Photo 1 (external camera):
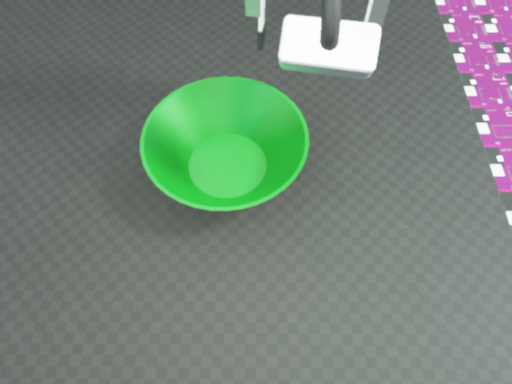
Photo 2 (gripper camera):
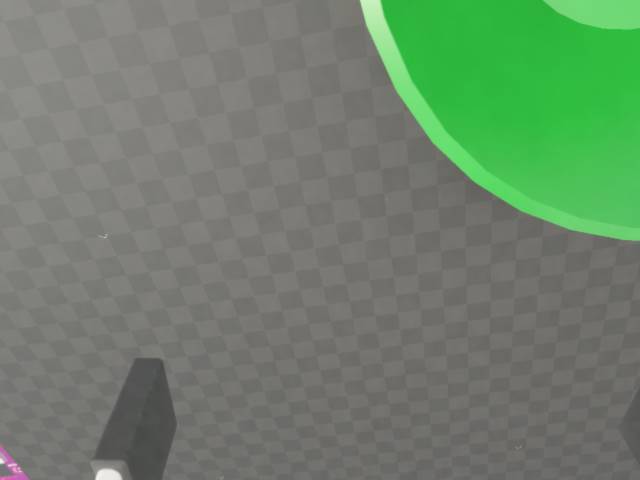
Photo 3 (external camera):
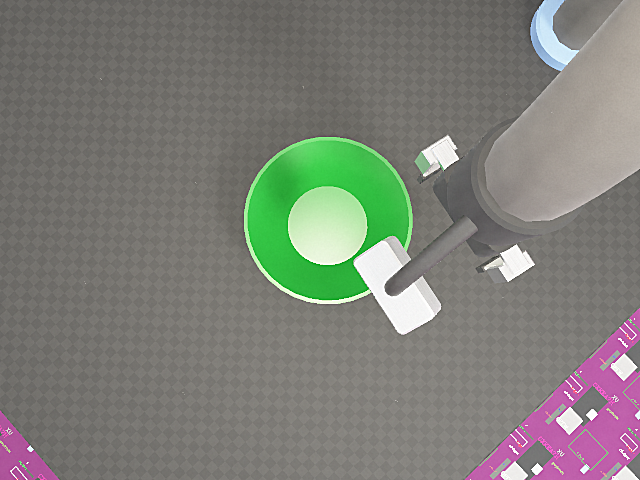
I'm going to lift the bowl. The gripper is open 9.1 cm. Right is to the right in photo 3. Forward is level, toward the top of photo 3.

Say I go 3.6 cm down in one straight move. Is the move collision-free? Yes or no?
Yes
